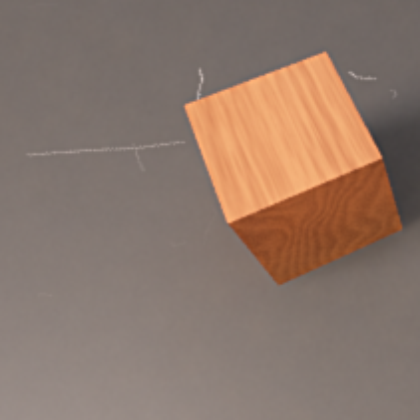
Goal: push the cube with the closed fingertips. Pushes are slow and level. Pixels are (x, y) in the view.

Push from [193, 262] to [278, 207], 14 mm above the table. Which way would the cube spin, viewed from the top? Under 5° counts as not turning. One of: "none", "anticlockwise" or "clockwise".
none

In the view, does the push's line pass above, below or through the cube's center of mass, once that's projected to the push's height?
Through it

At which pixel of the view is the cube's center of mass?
[301, 172]

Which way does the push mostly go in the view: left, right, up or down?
right
